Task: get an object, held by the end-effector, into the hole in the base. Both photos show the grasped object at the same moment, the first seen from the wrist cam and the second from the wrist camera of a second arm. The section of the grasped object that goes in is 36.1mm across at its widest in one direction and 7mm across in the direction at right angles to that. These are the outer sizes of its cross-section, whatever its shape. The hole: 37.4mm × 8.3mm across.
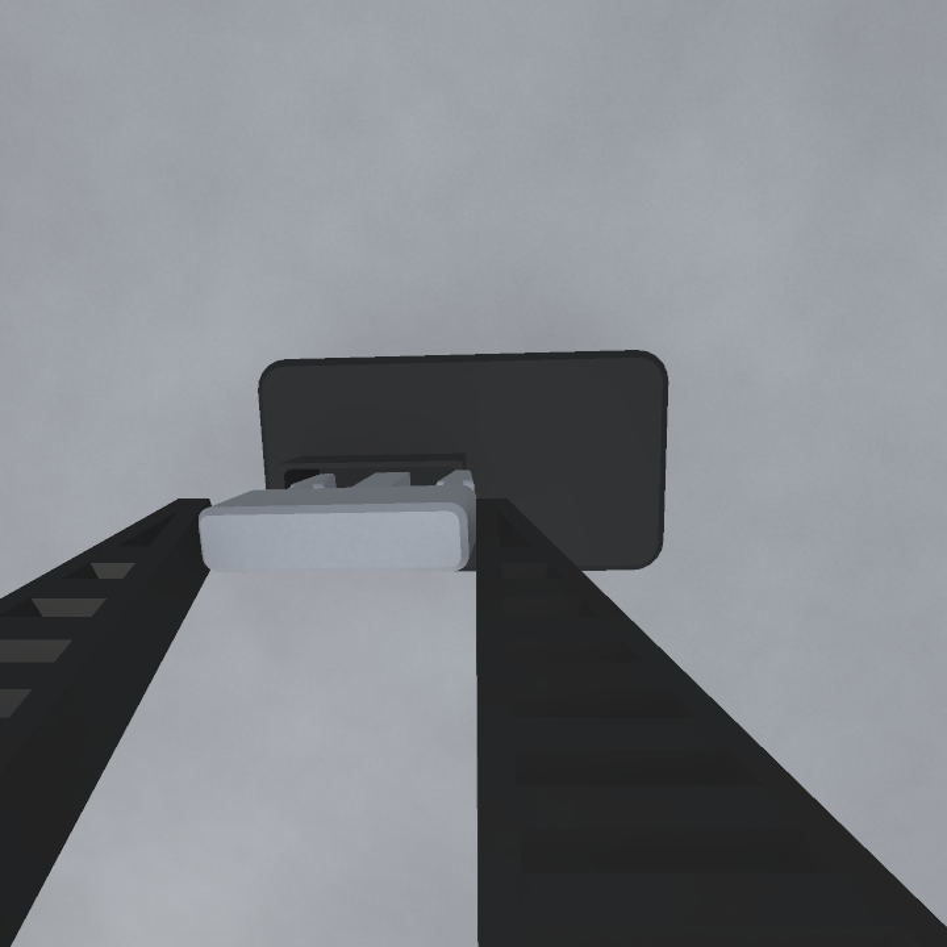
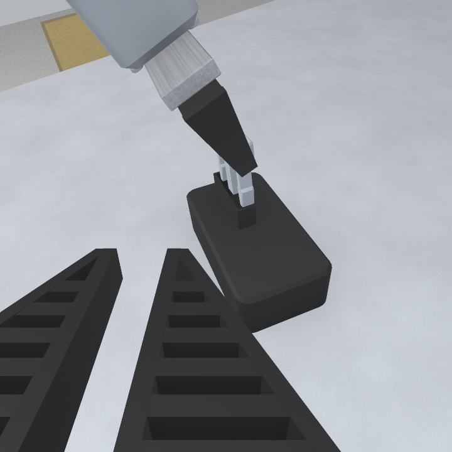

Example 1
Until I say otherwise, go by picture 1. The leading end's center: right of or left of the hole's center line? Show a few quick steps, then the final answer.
Leading end at (394, 488), hole at (370, 486)
Gap along the axis ≈ 2.9 mm
Pushed straight in, it lands at (397, 486)
Its miss has a component of 26.9 px right
Scale that way ≈ 4.61 px/mm
Offset = 26.9 / 4.61 = 5.8 mm
Final answer: right
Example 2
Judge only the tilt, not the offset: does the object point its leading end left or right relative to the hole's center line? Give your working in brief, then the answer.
Leading end at (394, 488)
30 mm back along its center line: (344, 527)
If it were straight, that would be at (356, 523)
The difference has a component of 12.5 px left
At about 6.39 px/mm, that's 12.5 / 6.39 = 2.0 mm
Its back end leans asin(2.0 / 30) = 4° that way, so its leading end points right
Final answer: right
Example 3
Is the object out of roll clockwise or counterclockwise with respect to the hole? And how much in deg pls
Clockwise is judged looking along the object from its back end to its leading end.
counterclockwise, 1 deg
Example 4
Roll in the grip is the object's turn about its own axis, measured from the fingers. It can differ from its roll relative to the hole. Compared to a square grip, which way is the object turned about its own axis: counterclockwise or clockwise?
counterclockwise
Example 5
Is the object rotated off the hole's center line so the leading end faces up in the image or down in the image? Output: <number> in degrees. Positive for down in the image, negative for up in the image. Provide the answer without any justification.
-1
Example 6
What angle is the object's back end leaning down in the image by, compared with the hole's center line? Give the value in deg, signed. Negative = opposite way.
1
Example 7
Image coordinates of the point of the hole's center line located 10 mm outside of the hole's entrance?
(358, 495)
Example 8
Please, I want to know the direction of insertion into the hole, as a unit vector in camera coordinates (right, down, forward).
[0.05, -0.15, 0.99]
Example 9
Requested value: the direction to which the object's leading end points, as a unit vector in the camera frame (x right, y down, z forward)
[0.11, -0.17, 0.98]
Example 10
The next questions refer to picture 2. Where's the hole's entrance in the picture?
(233, 188)
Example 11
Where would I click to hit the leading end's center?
(236, 190)
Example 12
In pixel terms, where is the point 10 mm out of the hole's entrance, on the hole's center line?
(231, 174)
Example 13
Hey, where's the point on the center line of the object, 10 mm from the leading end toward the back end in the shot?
(234, 175)
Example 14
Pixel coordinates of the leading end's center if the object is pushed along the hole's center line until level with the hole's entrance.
(237, 194)
